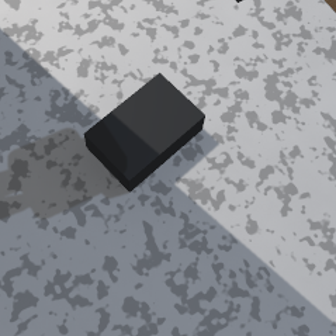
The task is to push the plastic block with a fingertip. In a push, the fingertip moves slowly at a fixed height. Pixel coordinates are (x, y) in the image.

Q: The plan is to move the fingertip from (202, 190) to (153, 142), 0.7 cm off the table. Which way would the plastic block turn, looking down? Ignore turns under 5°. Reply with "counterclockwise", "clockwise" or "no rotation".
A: no rotation
